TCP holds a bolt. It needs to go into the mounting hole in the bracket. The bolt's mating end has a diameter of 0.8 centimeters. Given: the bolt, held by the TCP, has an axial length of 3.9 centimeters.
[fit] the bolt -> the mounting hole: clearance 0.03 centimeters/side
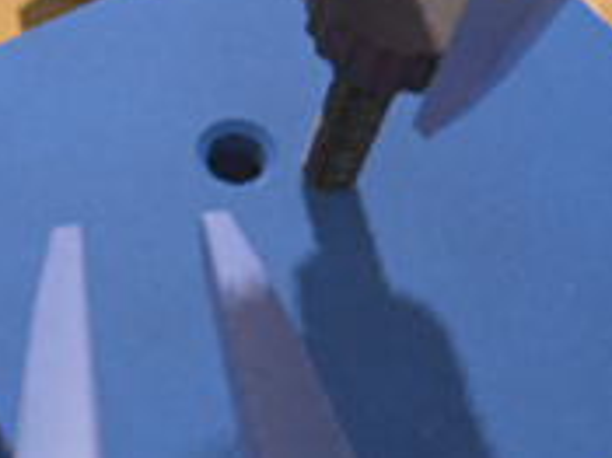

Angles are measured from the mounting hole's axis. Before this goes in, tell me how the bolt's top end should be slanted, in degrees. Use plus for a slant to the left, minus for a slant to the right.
+2.5°
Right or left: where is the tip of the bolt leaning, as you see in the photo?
left
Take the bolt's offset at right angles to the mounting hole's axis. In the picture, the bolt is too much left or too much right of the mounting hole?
Too much right
